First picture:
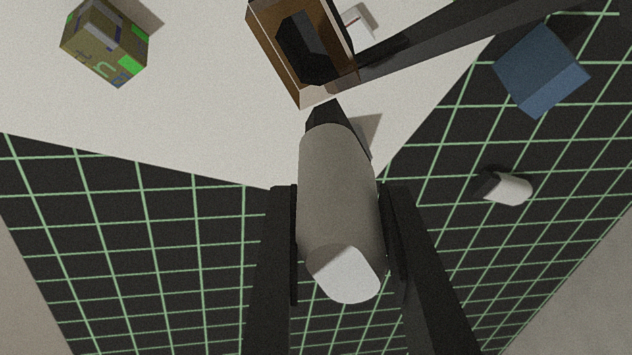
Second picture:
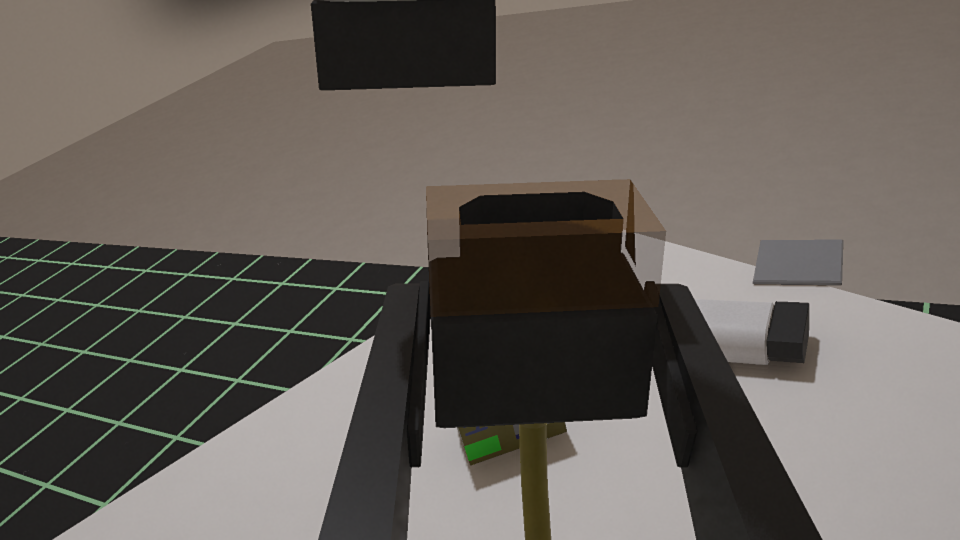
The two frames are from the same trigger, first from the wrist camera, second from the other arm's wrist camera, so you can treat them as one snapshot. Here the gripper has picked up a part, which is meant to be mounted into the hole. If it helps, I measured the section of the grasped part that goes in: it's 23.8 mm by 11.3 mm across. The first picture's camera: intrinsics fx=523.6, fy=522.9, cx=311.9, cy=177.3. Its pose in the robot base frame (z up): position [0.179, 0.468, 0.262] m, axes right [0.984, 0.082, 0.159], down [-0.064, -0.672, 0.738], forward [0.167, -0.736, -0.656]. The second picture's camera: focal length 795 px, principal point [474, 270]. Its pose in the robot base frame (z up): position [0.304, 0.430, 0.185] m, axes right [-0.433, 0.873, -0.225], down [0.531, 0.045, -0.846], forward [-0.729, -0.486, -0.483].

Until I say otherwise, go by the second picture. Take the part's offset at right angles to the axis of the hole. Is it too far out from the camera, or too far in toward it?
Too far in toward the camera, 1.0 mm.
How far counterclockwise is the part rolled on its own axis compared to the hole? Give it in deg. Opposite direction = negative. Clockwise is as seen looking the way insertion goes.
1
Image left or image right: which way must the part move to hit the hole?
Image right
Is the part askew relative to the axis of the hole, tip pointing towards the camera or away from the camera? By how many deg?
2 deg towards
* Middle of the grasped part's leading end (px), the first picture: [336, 136]
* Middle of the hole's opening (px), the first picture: [305, 52]
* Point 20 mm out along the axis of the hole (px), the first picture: [306, 84]
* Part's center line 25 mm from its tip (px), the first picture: [339, 193]
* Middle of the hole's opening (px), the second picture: [537, 207]
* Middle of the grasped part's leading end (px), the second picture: [408, 80]
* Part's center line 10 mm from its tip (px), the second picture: [404, 5]
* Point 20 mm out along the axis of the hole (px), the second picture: [540, 76]
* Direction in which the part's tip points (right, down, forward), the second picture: [0.02, 0.91, 0.41]
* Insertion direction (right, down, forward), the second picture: [0.01, 0.89, 0.45]
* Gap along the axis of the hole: 19.9 mm
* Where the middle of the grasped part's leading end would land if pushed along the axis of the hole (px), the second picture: [414, 211]
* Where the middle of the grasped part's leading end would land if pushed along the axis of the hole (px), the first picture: [332, 102]
